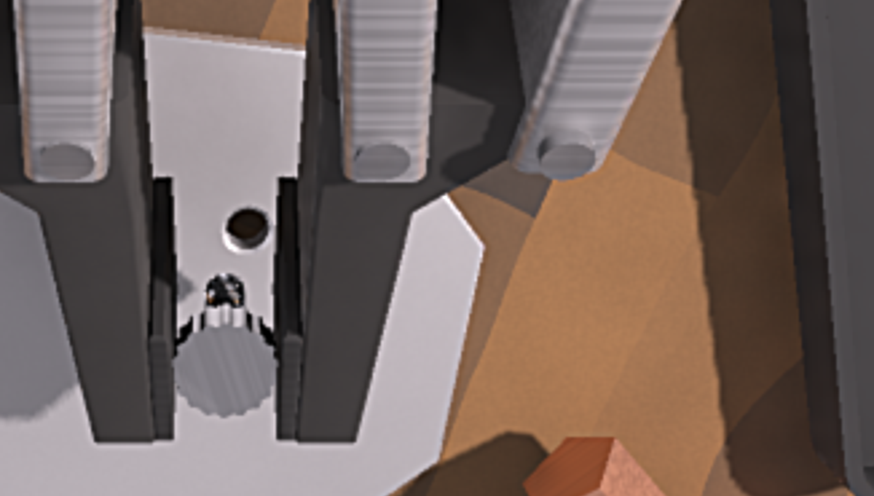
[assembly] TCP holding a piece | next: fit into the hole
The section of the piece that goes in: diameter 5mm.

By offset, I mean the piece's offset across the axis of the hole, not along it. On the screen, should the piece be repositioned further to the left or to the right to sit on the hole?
It should be repositioned further to the right.

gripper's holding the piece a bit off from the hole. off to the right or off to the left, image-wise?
to the left

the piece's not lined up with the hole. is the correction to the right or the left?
to the right

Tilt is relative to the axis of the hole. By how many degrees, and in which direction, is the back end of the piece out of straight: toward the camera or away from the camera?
3.1°, away from the camera

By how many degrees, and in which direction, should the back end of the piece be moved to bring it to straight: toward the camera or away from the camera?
3.1°, toward the camera

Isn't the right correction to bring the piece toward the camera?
Yes

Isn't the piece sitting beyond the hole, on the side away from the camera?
Yes

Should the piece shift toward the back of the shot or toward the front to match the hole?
Toward the front

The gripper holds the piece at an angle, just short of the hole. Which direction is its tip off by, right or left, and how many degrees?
Right, 4.8 degrees
